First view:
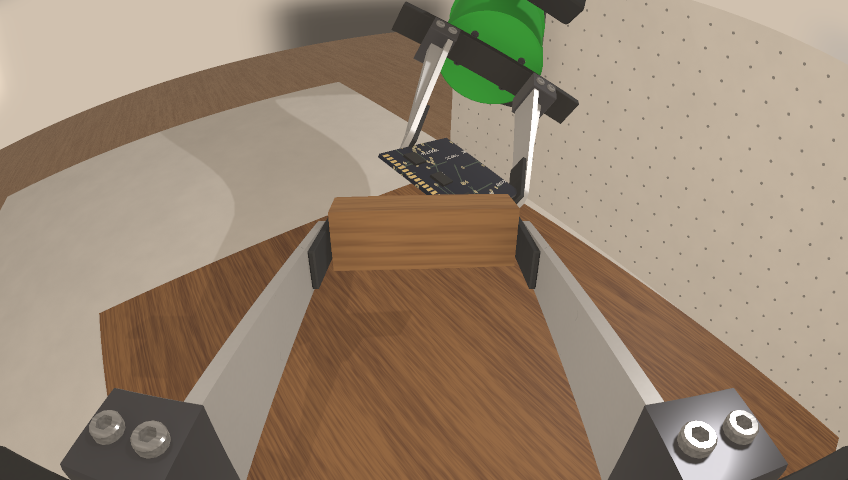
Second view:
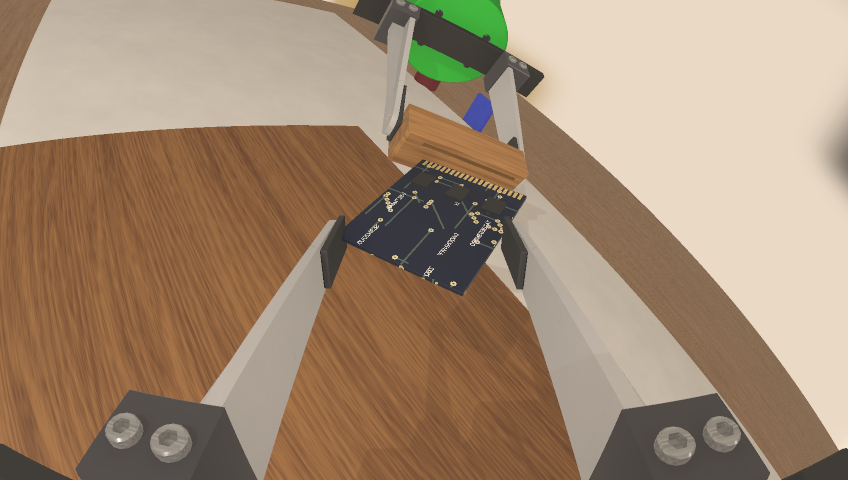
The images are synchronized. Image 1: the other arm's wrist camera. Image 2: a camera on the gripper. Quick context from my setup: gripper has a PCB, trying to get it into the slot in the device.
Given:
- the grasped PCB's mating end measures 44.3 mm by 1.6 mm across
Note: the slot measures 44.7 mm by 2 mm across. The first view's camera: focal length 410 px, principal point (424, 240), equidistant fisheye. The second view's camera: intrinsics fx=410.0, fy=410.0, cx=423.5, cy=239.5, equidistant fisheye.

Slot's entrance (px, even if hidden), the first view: (416, 207)
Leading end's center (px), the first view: (421, 189)
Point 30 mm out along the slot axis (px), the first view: (413, 183)
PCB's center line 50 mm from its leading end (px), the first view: (477, 166)
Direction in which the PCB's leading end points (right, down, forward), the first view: [-0.51, 0.32, -0.80]
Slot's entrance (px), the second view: (471, 163)
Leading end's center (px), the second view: (472, 177)
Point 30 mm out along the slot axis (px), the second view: (478, 222)
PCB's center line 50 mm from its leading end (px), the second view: (403, 254)
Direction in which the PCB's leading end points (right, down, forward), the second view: [0.50, -0.57, 0.66]
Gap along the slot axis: 11.5 mm
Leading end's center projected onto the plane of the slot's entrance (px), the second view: (470, 156)
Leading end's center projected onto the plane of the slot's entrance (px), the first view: (423, 199)
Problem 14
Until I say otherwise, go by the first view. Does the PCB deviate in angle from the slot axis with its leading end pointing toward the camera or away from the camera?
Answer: Toward
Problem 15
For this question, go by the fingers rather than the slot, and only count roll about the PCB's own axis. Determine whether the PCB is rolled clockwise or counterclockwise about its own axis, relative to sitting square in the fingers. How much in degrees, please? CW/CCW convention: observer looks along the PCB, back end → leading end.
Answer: Clockwise, 3°
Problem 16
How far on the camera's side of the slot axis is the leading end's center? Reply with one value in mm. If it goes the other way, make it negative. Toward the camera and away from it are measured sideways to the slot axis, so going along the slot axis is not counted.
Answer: 2.4
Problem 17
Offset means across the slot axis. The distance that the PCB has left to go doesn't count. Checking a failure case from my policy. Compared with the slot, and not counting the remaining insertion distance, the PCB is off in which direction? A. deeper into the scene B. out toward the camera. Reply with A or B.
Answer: B
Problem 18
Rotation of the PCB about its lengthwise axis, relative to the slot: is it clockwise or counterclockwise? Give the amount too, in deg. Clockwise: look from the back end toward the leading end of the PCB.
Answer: Counterclockwise, 29°
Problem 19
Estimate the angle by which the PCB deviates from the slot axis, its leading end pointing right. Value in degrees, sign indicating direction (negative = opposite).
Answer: -34
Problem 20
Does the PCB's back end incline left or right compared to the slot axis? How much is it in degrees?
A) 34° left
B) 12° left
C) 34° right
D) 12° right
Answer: C
